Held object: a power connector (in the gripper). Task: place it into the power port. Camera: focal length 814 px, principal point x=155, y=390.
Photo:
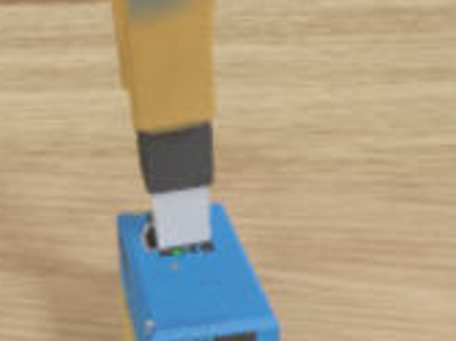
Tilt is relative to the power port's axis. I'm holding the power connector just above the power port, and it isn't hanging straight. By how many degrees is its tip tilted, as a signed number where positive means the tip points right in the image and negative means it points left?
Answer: 3°

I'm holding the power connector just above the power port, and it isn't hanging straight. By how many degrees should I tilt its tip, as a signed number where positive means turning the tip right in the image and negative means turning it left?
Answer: -3°

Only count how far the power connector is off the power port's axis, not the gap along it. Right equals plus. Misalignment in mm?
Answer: 2.7 mm
